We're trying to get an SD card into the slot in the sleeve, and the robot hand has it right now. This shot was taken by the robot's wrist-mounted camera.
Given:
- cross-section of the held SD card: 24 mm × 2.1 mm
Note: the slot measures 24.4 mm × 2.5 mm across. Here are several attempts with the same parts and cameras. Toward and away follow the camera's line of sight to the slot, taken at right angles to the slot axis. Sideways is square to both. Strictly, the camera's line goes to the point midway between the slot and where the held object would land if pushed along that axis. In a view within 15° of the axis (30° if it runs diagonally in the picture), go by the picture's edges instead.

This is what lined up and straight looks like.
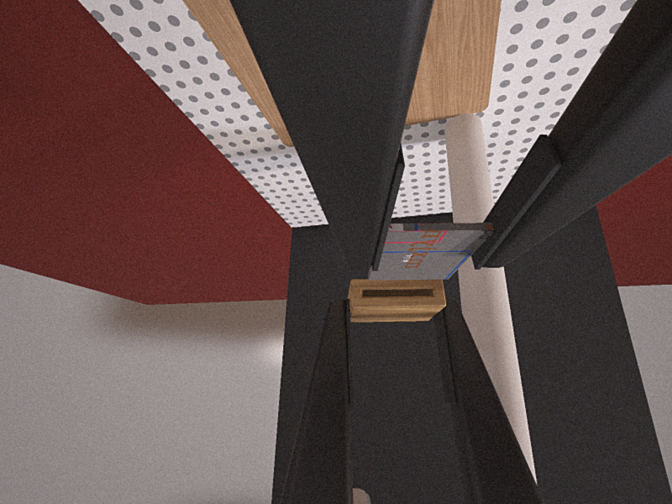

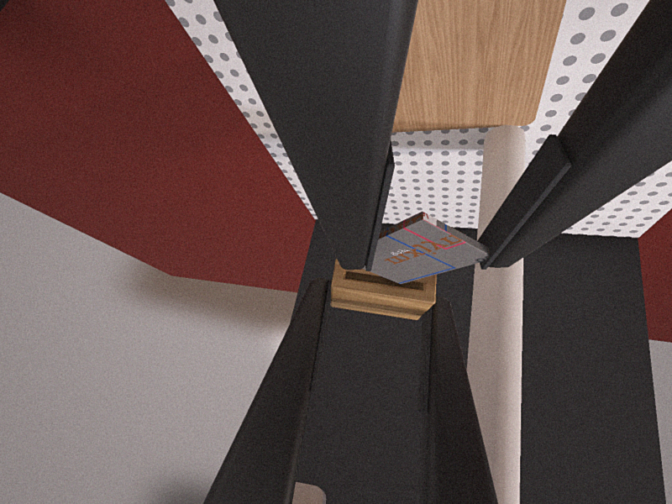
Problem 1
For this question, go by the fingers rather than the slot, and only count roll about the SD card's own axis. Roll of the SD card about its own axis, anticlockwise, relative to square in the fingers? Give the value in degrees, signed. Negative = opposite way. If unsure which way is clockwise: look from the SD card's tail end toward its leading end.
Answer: -12
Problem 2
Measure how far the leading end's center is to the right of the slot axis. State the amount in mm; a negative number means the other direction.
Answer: -5.2

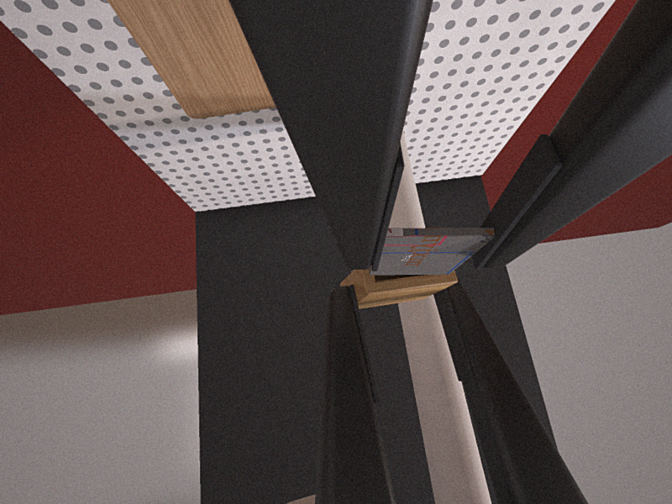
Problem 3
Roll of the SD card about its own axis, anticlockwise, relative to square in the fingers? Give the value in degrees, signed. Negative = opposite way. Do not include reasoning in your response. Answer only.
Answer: -1

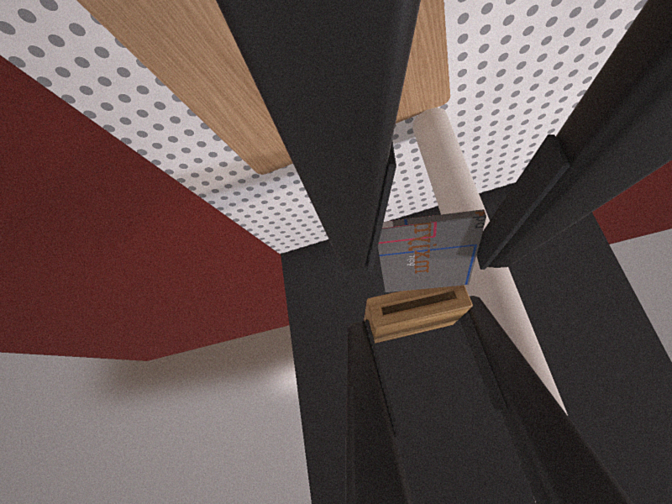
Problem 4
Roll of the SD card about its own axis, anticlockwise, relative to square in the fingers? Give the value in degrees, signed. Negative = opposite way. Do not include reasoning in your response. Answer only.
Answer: -1

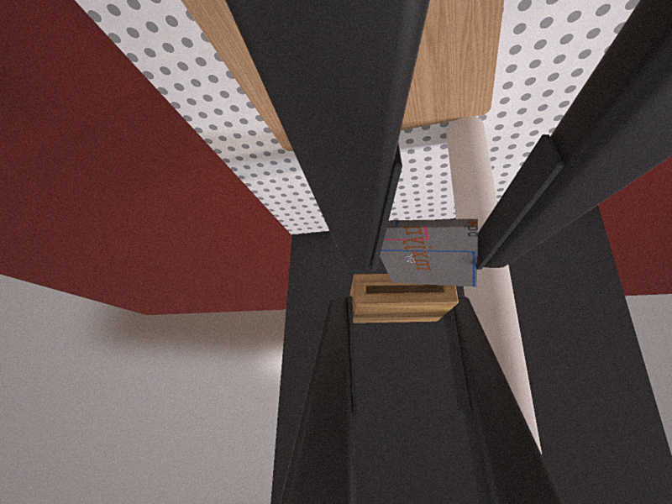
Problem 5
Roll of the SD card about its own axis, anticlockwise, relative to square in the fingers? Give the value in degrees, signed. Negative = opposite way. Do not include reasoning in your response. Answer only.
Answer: -13
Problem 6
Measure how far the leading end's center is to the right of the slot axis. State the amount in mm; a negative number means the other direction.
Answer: 6.9

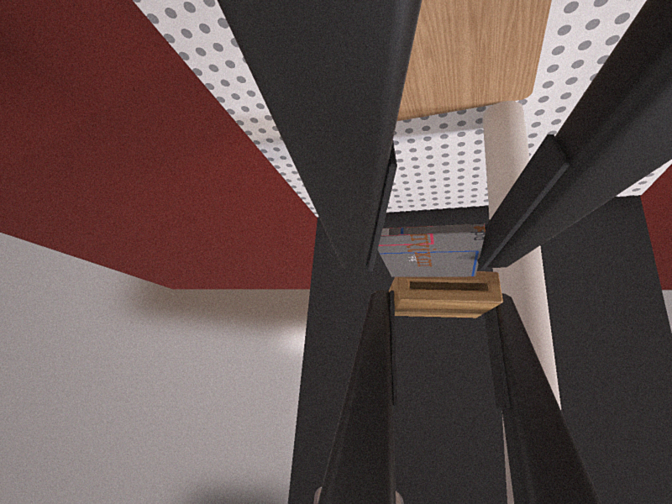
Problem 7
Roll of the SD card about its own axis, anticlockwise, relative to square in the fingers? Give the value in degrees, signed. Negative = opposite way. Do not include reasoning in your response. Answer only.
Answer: -6
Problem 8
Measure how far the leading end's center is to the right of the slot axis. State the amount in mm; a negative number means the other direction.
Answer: -6.7

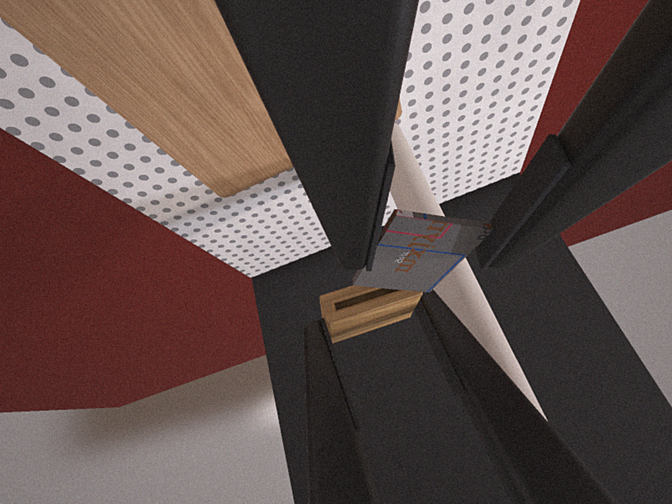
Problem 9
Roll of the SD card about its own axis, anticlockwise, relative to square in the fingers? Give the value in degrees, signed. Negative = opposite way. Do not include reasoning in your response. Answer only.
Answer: 0
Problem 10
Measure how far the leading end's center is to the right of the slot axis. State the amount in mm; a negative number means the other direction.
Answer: 5.3

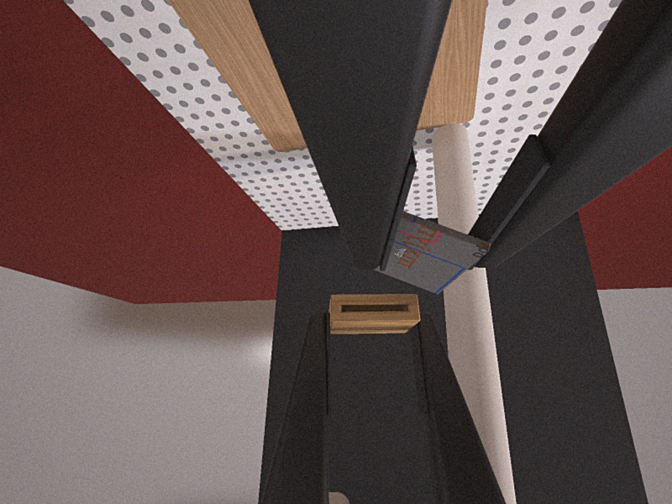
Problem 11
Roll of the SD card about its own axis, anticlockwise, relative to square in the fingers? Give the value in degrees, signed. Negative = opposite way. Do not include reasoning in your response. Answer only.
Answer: -22
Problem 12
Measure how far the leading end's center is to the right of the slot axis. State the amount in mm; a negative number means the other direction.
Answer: 3.8
